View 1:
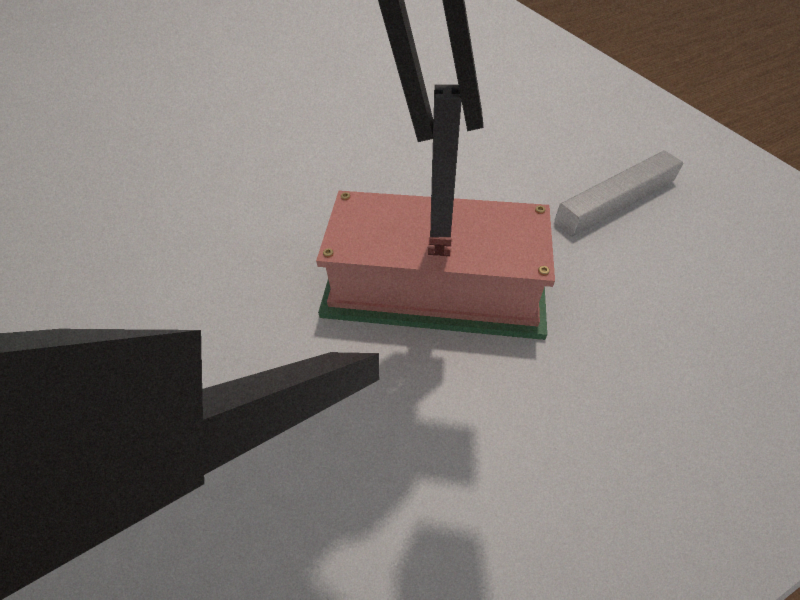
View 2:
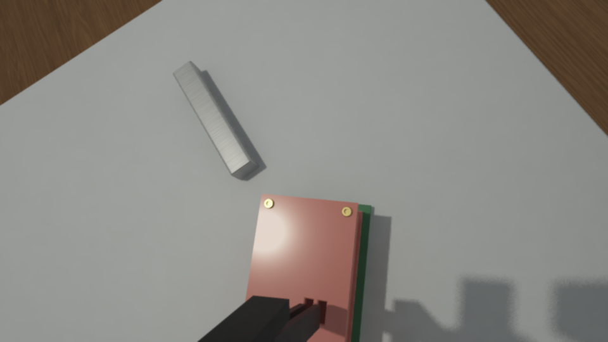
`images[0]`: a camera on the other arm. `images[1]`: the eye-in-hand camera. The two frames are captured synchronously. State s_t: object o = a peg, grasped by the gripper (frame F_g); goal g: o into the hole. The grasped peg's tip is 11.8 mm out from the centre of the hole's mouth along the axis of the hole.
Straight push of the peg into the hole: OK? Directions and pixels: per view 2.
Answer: Not yet. Roll the peg 5° clockwise, as seen from its back end. Then guide it straight in.
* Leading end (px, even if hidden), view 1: (440, 230)
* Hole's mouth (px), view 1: (439, 246)
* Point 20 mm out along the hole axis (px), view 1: (440, 219)
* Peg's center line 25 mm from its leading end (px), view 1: (442, 192)
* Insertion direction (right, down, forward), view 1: [0.03, 0.59, 0.80]
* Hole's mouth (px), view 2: (314, 311)
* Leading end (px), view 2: (309, 315)
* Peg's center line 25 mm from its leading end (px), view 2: (297, 324)
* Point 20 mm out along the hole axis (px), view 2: (306, 318)
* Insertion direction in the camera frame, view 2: [0.22, 0.23, 0.95]
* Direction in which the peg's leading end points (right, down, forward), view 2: [0.22, 0.23, 0.95]
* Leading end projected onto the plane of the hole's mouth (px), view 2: (314, 311)
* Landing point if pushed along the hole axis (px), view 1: (439, 246)
